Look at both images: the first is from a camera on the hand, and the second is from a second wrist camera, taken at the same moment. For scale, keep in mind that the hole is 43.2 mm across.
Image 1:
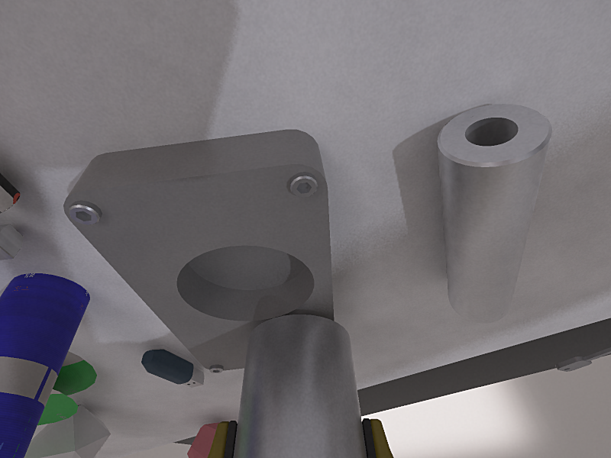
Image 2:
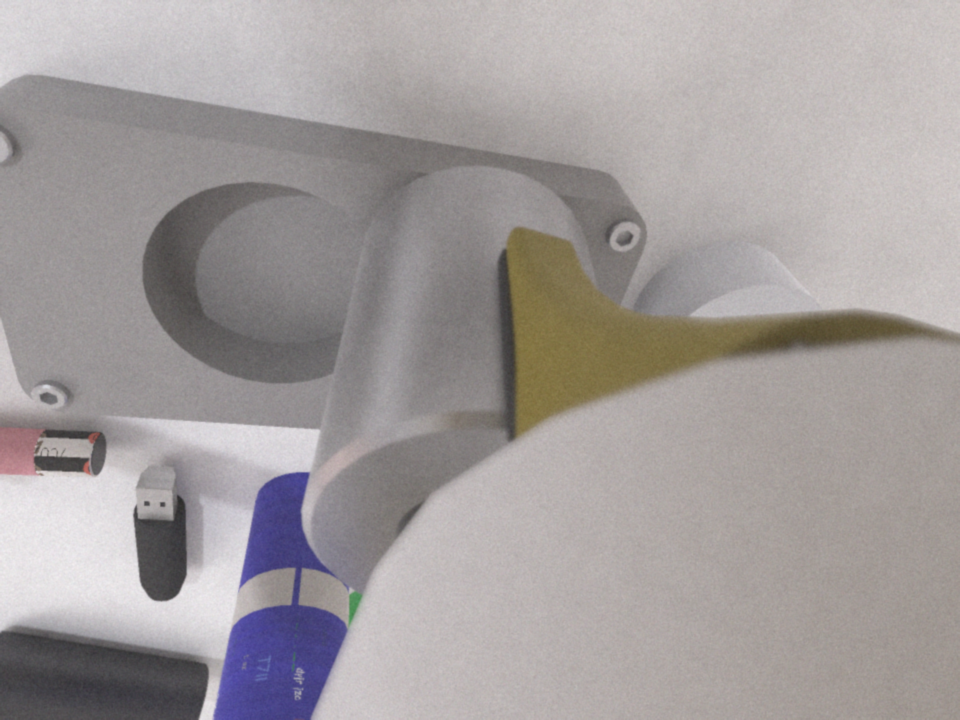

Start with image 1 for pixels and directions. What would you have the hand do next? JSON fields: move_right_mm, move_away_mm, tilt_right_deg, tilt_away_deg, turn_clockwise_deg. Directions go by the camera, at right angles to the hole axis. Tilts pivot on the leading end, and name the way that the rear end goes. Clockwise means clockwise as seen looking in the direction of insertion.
{"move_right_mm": -17.6, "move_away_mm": -32.6, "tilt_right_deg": 4, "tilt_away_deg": 5, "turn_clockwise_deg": 0}

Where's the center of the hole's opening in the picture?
(247, 289)

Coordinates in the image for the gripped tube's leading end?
(299, 343)

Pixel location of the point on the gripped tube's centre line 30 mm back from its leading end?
(299, 431)

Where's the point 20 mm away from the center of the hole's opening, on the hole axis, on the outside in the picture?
(244, 350)

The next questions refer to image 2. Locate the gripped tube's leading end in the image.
(474, 272)

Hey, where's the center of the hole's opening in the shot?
(271, 294)

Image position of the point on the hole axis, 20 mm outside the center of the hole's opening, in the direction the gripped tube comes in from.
(255, 364)

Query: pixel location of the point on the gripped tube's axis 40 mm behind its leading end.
(476, 443)

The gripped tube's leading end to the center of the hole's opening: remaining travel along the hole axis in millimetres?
5 mm

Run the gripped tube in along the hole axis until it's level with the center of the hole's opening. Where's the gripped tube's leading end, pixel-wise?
(471, 258)

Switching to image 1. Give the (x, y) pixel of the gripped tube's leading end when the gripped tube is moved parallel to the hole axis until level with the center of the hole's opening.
(298, 331)

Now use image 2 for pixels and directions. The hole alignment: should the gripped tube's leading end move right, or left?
left

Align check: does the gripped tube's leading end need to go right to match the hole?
no
